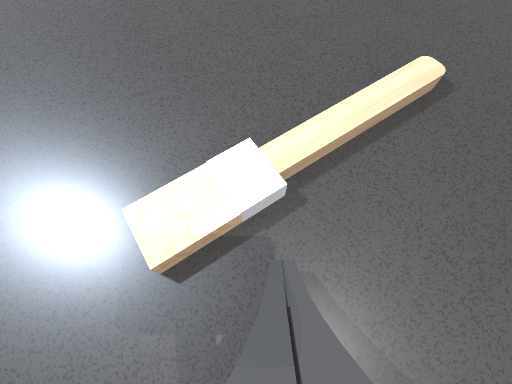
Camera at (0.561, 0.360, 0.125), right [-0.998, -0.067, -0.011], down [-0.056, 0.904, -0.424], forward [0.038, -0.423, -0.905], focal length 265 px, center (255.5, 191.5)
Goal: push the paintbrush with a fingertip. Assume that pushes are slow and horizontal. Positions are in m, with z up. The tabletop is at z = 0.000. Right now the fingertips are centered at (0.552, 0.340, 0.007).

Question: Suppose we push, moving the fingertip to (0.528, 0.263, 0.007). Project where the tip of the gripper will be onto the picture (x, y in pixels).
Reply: (329, 126)

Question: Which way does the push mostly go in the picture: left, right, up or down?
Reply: up

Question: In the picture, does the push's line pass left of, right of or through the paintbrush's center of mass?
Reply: Right of it

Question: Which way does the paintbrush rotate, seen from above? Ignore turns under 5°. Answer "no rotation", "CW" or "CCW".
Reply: CCW
